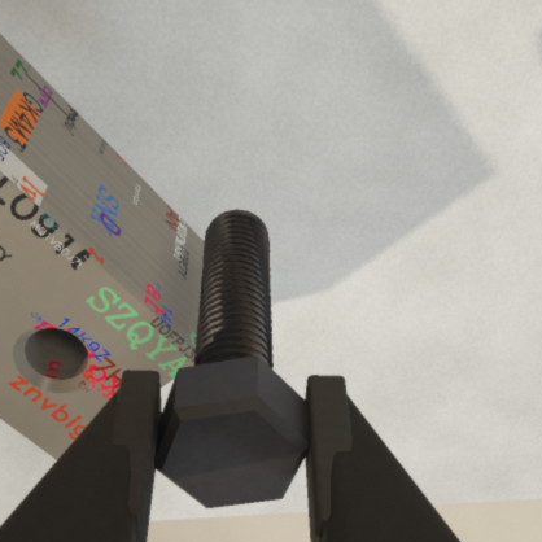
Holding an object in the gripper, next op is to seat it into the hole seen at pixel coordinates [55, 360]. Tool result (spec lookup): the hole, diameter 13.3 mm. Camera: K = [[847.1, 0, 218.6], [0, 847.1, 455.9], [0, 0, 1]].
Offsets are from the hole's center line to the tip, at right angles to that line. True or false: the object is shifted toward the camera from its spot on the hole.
True

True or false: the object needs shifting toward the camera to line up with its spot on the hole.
False

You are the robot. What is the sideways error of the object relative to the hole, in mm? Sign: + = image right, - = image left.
+30.4 mm
